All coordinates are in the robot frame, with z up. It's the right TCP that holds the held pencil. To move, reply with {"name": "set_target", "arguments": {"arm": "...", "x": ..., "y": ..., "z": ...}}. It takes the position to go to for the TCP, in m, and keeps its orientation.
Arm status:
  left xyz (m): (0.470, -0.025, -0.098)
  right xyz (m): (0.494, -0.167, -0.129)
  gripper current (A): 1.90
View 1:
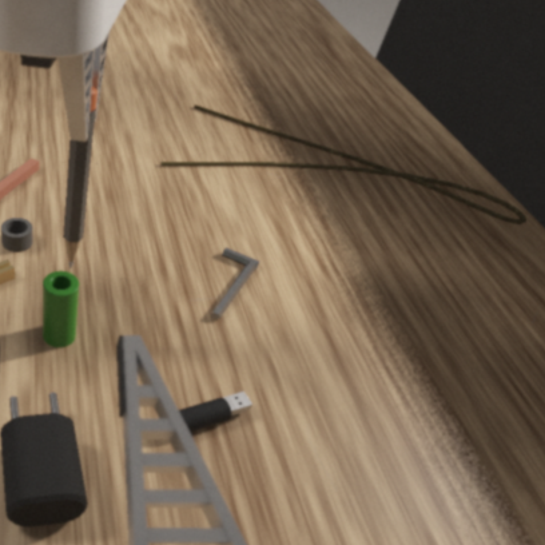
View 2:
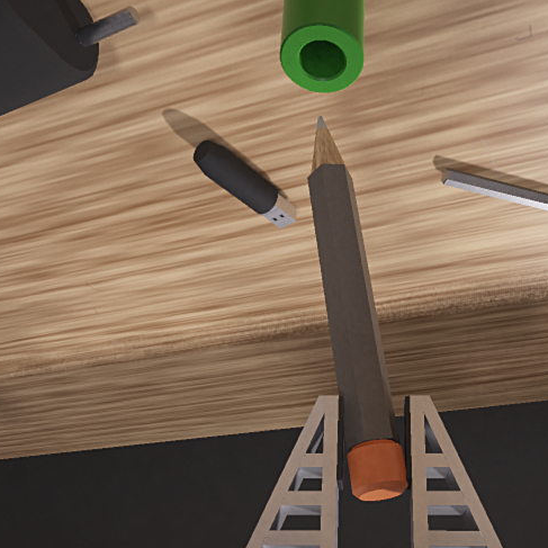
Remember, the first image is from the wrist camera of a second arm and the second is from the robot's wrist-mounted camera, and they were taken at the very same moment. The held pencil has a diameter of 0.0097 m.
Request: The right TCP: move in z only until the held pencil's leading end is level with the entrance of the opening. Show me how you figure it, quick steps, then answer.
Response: Now at (0.494, -0.167, -0.129)
Move by (0.000, 0.000, -0.012)
x: 0.494 + 0.000 = 0.494
y: -0.167 + 0.000 = -0.167
z: -0.129 - 0.012 = -0.141
Answer: {"name": "set_target", "arguments": {"arm": "right", "x": 0.494, "y": -0.167, "z": -0.141}}
